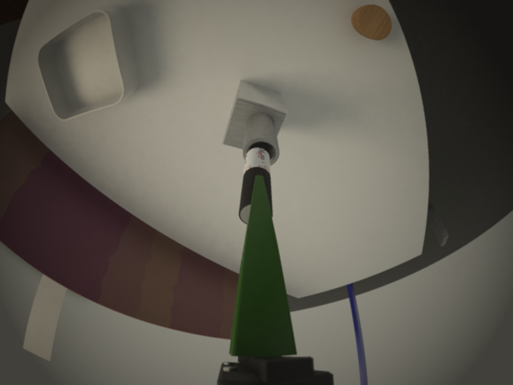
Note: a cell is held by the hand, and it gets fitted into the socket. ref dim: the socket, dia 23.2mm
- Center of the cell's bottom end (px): (257, 158)
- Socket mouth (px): (261, 153)
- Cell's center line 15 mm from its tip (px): (257, 167)
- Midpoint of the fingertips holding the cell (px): (256, 189)
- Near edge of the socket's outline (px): (261, 142)
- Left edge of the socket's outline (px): (248, 154)
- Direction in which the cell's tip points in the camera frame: [0.02, -0.63, 0.77]
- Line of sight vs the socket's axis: 34 degrees
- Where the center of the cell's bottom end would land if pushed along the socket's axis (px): (257, 154)
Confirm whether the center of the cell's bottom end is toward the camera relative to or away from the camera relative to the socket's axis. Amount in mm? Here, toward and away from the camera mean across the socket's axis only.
0 mm
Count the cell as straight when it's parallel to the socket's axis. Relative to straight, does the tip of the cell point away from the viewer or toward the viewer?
away
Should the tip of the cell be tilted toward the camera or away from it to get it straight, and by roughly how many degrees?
Toward the camera, 6°
